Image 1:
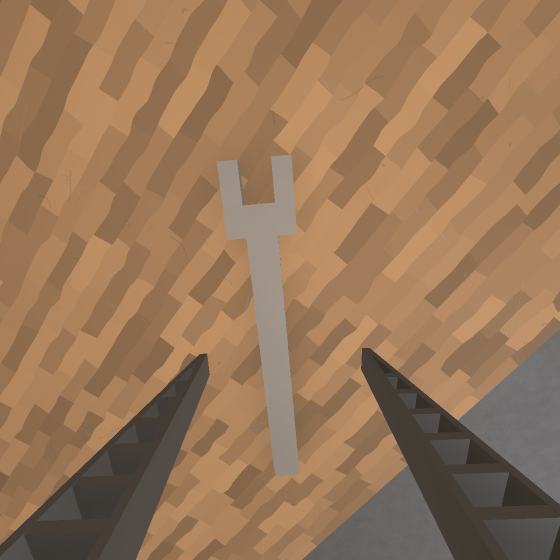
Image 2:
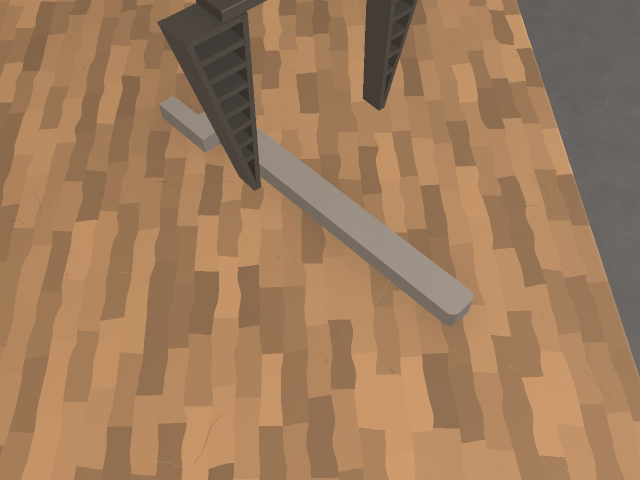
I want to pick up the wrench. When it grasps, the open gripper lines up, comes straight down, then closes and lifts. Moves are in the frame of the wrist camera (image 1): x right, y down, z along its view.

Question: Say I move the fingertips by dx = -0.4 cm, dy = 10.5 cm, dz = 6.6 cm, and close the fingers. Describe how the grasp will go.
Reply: It swings in the fingers, since they grip too far from its center of mass.

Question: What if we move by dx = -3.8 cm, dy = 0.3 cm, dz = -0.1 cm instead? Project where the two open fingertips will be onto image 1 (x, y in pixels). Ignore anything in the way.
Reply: (144, 370) and (298, 364)

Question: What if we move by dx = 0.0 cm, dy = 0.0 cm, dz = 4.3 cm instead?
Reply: (223, 346) and (343, 341)
